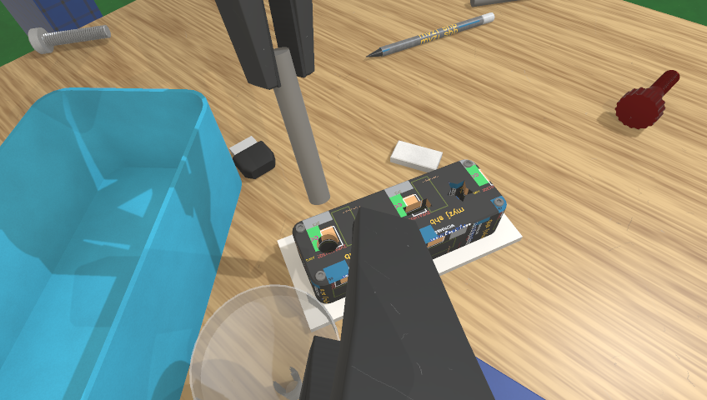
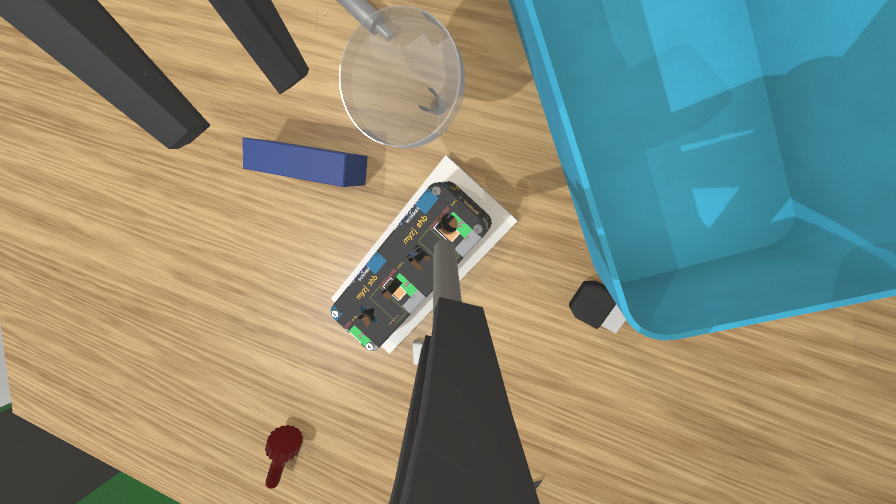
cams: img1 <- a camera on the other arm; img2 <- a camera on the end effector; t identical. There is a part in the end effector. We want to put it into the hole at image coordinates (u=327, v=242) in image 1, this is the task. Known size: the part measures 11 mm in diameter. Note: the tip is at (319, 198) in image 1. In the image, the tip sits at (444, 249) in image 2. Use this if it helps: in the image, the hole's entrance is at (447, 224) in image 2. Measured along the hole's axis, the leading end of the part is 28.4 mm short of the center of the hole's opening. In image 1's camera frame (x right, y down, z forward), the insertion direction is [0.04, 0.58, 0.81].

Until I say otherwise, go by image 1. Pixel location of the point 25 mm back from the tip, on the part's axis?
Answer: (307, 156)
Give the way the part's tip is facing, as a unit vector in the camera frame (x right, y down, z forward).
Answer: [0.19, 0.79, 0.59]
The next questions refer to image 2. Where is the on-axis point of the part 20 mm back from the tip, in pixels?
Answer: (445, 267)
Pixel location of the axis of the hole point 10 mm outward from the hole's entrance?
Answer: (443, 226)
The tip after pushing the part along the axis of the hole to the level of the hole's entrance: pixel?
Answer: (456, 238)
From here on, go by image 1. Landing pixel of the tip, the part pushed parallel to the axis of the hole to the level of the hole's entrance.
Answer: (325, 227)
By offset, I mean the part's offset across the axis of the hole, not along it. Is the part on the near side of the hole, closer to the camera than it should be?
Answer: No
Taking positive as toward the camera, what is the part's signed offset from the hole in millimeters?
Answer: -10.0 mm
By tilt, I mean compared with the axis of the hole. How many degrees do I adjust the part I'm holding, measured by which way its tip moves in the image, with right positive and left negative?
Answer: -5°
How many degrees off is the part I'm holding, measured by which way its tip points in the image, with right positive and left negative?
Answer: 5°
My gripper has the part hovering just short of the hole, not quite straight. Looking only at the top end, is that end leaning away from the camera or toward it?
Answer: Away from the camera.
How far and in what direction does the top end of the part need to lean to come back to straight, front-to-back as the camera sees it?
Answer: 19° toward the camera
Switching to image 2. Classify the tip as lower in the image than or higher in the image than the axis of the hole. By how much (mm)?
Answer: Lower, 8.3 mm
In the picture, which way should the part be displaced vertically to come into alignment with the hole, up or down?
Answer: Up
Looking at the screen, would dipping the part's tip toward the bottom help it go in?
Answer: Yes
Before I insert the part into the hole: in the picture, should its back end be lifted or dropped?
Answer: Lifted
